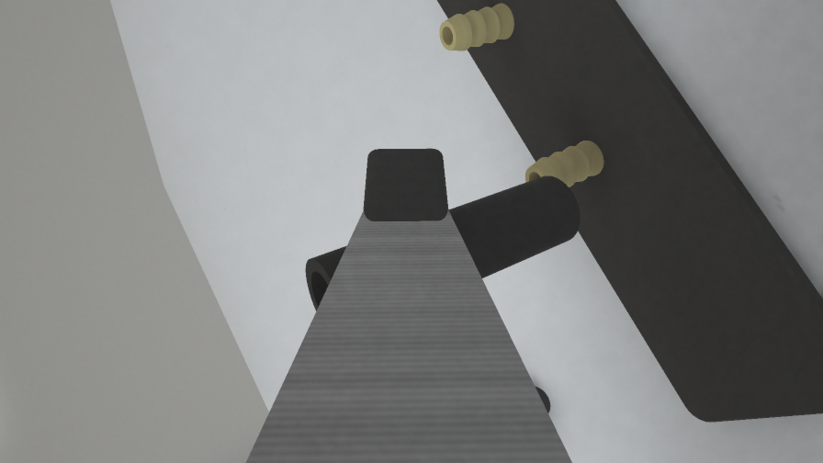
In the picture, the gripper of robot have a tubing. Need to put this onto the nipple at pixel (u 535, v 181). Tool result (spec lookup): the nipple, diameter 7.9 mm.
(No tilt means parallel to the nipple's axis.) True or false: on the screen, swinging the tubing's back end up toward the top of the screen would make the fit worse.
True

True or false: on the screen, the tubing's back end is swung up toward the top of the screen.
True

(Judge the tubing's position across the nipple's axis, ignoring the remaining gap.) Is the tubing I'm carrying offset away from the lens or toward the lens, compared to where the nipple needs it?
It's offset toward the lens.

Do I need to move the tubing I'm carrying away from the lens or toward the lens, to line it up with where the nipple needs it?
I need to move it away from the lens.

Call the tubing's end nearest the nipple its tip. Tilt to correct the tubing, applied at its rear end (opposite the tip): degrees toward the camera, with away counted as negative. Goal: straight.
-3°

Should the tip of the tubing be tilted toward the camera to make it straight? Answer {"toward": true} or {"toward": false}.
{"toward": true}
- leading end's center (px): x=554, y=208
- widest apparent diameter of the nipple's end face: 30 px
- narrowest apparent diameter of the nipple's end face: 19 px
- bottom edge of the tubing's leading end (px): x=567, y=240
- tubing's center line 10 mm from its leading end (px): x=510, y=226
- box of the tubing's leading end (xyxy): [530, 175, 581, 241]
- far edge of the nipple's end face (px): x=527, y=185
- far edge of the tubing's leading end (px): x=533, y=217
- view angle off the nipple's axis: 52°
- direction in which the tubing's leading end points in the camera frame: [0.83, -0.30, 0.46]
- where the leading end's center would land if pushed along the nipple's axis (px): x=593, y=190
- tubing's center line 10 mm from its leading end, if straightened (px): x=510, y=229
